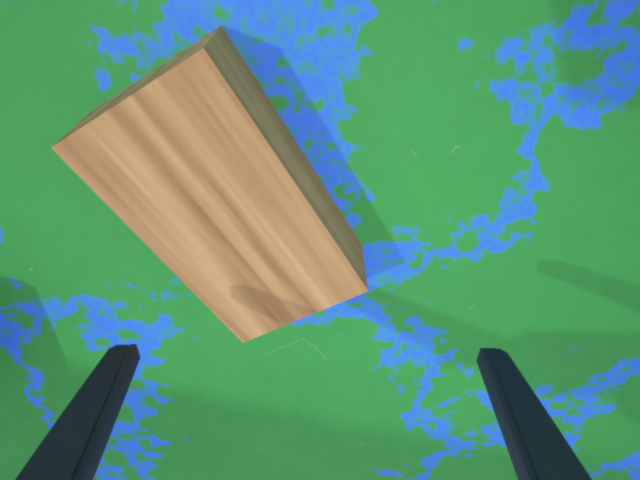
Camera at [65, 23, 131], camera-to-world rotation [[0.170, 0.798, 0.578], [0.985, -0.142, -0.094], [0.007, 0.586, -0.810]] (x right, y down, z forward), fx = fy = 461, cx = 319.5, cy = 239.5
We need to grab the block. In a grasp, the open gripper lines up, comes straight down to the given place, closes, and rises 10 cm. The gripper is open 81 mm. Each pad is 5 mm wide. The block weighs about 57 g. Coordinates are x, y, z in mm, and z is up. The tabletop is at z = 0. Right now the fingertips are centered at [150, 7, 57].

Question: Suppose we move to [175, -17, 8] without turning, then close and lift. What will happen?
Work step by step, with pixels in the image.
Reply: Open fingertips: [146, 297] and [370, 300]
Their height above the table: 8 mm
Way in: clear.
The fingers overlap it by 16 mm from their tips.
They meet a corner or a slope.
That's too steep for friction to hold.
Answer: It slips out as the fingers close.

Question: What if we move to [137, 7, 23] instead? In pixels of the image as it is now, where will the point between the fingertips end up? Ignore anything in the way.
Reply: [302, 228]

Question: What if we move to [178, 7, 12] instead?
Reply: [325, 303]

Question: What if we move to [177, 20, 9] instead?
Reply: [361, 291]
